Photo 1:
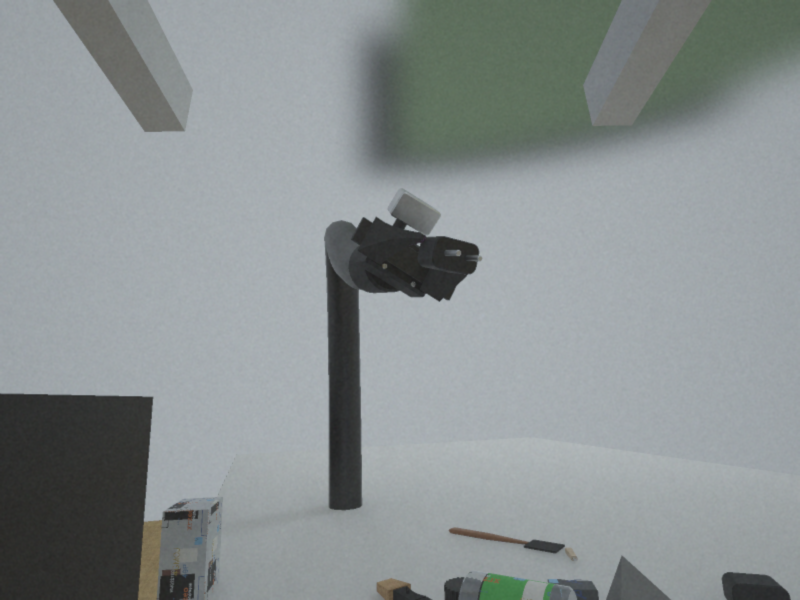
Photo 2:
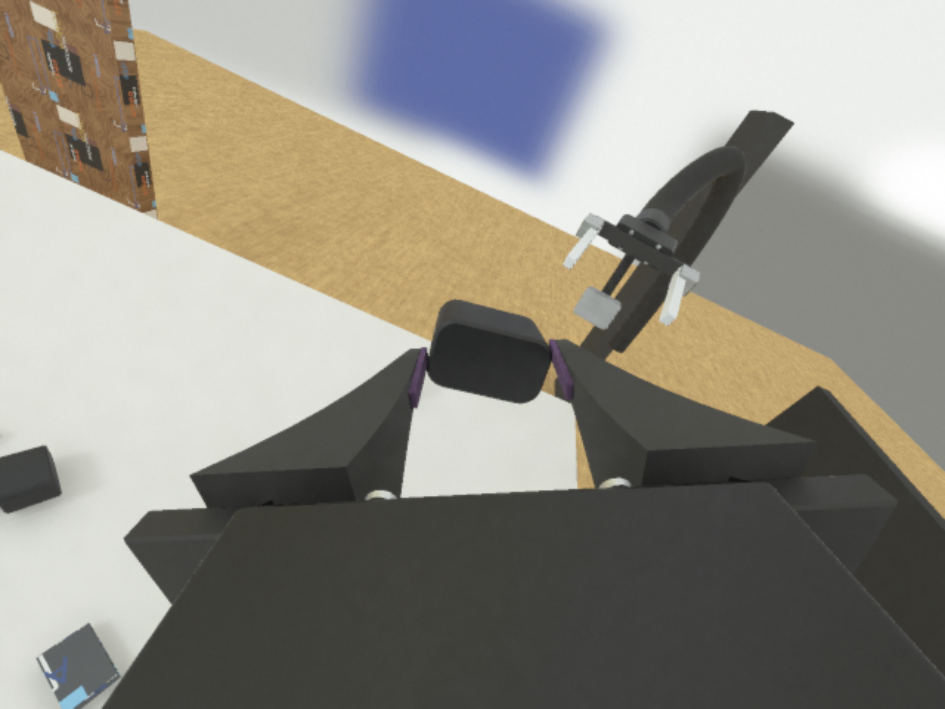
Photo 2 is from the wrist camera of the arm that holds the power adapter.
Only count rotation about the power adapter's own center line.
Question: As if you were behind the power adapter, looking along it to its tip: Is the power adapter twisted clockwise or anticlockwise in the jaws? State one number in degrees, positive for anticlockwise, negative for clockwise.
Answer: -19
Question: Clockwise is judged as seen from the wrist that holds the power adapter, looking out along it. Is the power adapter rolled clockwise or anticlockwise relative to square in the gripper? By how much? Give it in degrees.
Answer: Clockwise, 19°
